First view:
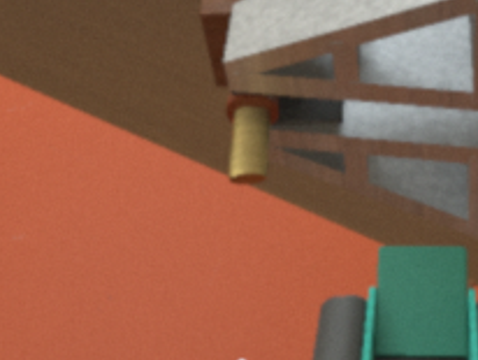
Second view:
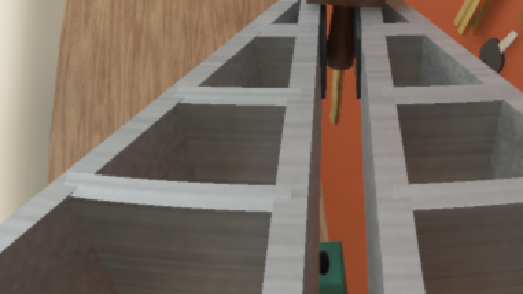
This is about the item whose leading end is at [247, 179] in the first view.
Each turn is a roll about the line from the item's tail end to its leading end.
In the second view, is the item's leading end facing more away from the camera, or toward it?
away

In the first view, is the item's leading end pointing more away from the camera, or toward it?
toward
